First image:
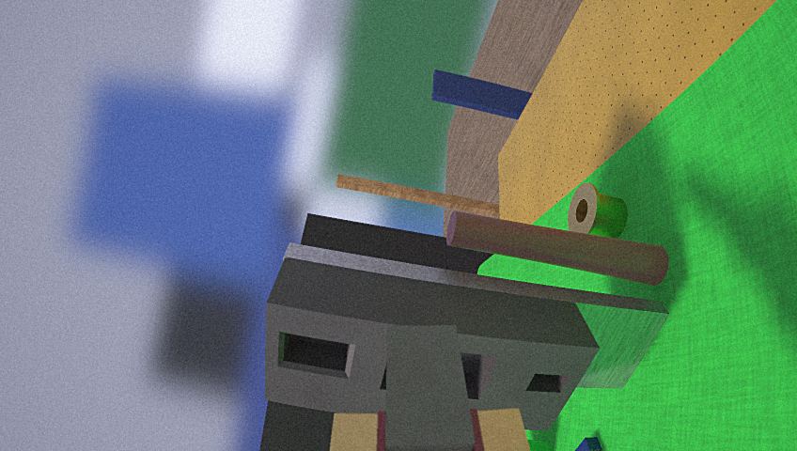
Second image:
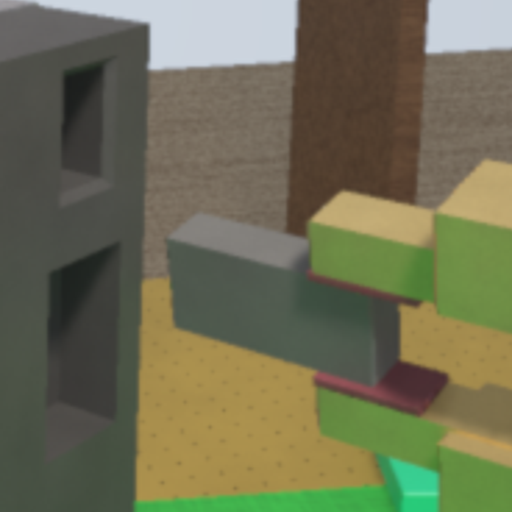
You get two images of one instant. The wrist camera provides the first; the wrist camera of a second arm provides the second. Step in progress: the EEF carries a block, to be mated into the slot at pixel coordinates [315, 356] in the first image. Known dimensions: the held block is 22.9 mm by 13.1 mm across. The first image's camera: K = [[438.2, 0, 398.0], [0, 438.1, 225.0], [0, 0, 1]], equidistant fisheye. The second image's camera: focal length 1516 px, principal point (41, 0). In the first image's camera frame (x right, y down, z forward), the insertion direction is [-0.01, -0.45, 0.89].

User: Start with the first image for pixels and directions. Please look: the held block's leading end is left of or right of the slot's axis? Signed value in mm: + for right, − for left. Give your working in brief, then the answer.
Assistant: Tip at (421, 338), slot at (315, 356)
Gap along the axis ≈ 9.1 mm
Pushed straight in, it lands at (419, 322)
Its miss has a component of 102.1 px right
Scale that way ≈ 2.68 px/mm
Offset = 102.1 / 2.68 = 38.1 mm
So: +38.1
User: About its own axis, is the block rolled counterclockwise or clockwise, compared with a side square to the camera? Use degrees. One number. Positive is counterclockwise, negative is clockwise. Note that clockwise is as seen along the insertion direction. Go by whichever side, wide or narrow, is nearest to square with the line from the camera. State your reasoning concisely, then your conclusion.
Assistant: Across its tip, its midline runs from (389, 338) to (451, 337)
Square to the camera, that would run from (389, 340) to (452, 336)
So it's rolled about 5° clockwise
So: -5
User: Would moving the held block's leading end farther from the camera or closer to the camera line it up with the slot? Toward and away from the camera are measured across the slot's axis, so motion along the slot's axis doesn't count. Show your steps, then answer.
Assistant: The first image: tip at (421, 338), slot at (315, 356)
The second image: tip at (183, 269), slot at (89, 130)
Let g be the gap along the axis, d the offset away from the first image's camera, and s the offset to the right in the first image
s ≈ 38.2 mm
In the first image it looks -13.0 mm out along the axis: 0.7 g + 0.7 d - 0.11 s = -13.0
In the second image it looks 27.4 mm out along the axis: 0.83 g - 0.51 d + 0.23 s = 27.4
Solving: g = 9.1 mm, d = -21.7 mm
So: Farther
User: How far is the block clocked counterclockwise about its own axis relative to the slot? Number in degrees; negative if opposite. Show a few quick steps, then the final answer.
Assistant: Across its tip, its midline runs from (389, 338) to (451, 337)
Matched to the slot, that would run from (390, 334) to (450, 342)
So it's rolled about 12° counterclockwise
So: +12
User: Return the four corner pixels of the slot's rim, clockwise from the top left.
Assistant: (284, 336), (349, 347), (344, 374), (282, 364)
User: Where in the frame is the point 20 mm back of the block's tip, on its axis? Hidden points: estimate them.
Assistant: (424, 380)
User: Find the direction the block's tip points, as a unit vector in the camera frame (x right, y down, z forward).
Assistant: [-0.01, -0.45, 0.89]
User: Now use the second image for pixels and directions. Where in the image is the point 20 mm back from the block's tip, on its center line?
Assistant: (261, 290)
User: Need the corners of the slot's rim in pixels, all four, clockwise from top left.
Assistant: (68, 78), (111, 66), (108, 179), (66, 196)
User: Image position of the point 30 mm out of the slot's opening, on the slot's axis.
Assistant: (210, 156)
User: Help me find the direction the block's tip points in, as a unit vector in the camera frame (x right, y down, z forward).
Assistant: [-0.79, -0.12, 0.60]
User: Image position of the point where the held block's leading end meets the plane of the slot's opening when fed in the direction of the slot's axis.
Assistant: (150, 260)
